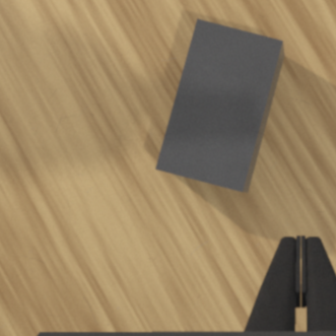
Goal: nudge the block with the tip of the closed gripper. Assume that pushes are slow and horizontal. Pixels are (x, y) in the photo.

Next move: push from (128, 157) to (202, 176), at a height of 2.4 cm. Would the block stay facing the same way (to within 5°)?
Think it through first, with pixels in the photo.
In the photo, it goes mostly right.
The center of mass is at (223, 109).
The push's line passes below the center of mass.
Pushing right, below the center of mass, turns it counterclockwise.
Answer: No.
